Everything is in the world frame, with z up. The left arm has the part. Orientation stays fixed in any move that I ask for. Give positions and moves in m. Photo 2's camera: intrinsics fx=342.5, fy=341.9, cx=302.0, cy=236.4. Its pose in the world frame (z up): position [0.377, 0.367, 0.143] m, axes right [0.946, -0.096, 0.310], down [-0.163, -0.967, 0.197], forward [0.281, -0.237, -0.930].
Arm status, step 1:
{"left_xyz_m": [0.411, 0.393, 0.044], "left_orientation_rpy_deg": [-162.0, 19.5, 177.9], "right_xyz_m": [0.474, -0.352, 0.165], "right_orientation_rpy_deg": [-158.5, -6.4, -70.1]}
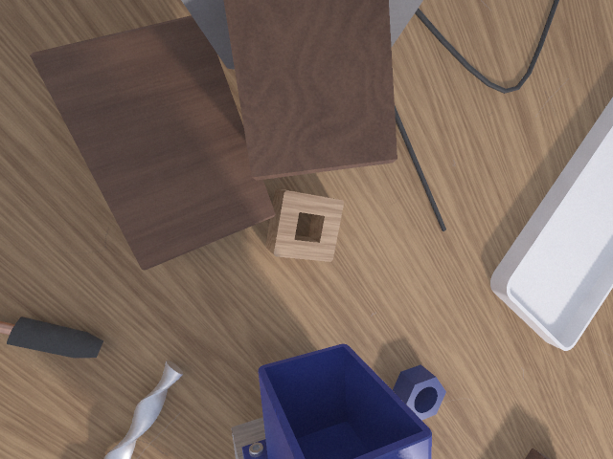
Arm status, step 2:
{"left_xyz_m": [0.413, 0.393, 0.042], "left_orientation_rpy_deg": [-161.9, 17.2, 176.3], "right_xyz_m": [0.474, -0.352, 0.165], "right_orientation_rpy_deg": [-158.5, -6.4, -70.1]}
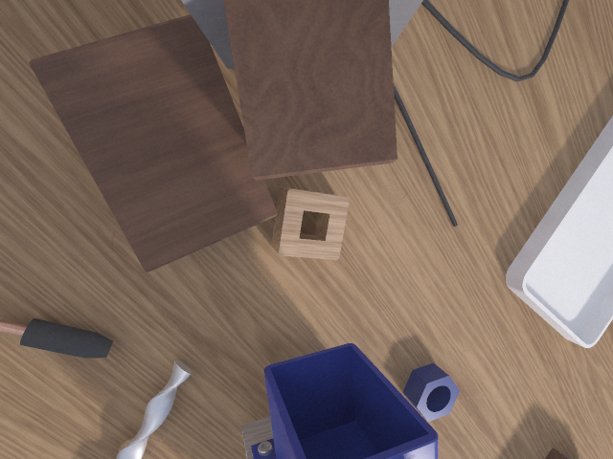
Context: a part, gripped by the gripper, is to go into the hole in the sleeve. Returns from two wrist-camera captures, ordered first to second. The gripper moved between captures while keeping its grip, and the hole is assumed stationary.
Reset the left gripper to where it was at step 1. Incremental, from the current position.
[-0.002, 0.000, 0.002]

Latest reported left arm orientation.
[-161.9, 17.2, 176.3]

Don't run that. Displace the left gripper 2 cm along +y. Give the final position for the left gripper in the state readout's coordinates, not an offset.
[0.413, 0.413, 0.042]
